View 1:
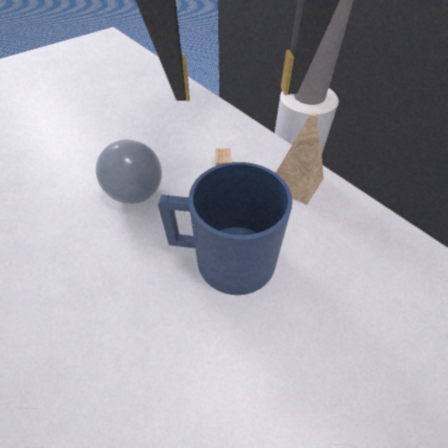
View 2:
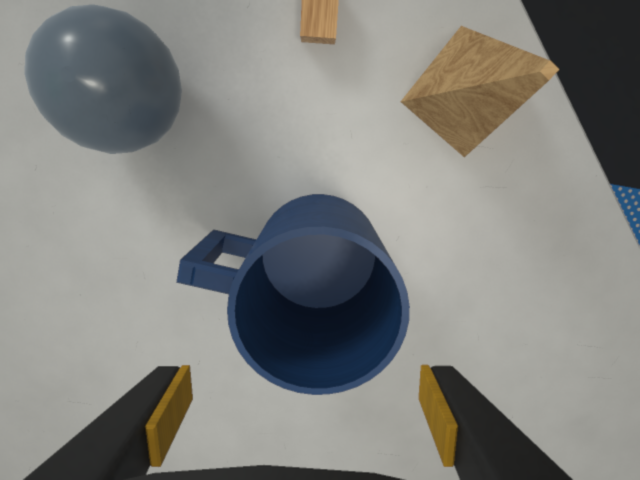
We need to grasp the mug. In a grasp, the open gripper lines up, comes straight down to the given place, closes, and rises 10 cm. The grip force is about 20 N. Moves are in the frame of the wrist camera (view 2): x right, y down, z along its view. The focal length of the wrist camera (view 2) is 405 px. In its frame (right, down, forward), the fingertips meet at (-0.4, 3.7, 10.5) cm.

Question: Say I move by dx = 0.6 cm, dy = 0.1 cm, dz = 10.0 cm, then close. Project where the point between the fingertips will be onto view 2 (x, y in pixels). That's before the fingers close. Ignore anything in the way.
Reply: (325, 314)

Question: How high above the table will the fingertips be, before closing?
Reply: 7.7 cm

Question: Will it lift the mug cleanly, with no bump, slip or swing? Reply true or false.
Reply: false

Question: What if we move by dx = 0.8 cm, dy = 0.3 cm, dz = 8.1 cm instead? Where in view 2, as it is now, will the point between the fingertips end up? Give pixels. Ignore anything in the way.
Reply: (328, 325)

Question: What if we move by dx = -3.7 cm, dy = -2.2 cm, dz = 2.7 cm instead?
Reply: (195, 284)

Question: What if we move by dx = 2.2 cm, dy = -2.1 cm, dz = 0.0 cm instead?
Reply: (388, 301)
